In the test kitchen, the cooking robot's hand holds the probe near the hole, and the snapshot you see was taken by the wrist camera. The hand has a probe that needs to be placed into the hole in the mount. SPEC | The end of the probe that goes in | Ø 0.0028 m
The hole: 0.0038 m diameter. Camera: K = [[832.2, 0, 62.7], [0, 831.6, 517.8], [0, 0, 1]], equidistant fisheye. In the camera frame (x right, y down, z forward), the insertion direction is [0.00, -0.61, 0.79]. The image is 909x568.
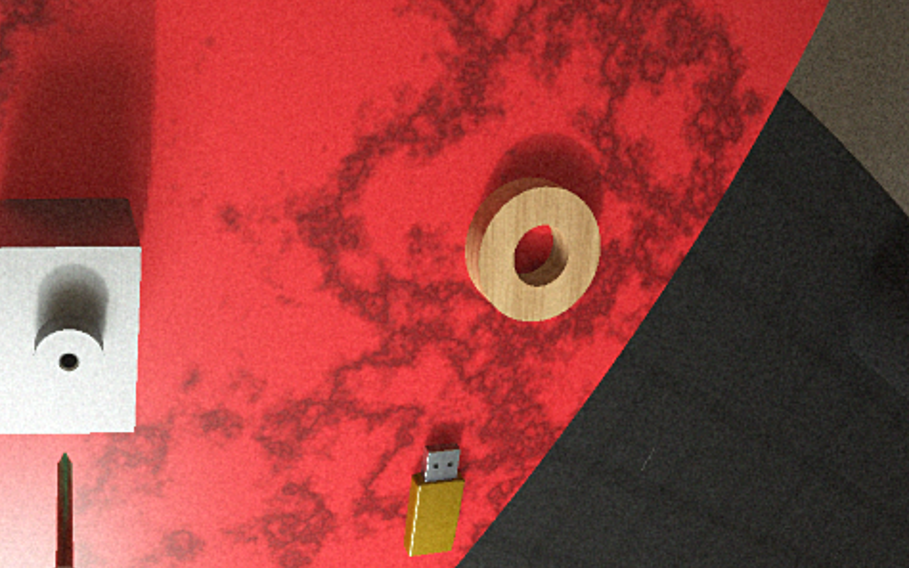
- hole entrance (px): (68, 362)
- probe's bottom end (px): (65, 452)
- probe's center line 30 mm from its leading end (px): (64, 554)
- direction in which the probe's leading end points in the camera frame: [0.00, -0.61, 0.79]
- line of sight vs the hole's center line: 27°
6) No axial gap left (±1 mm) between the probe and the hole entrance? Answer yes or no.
no
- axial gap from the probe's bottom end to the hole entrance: 0.038 m
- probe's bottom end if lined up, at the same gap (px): (70, 452)
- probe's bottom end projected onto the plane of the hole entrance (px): (64, 361)
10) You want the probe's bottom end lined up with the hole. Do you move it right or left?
right
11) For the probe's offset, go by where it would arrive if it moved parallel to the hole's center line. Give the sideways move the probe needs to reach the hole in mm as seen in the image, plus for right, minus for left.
+1 mm
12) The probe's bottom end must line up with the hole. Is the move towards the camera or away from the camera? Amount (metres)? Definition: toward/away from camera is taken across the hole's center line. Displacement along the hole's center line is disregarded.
0.000 m
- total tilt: 0°
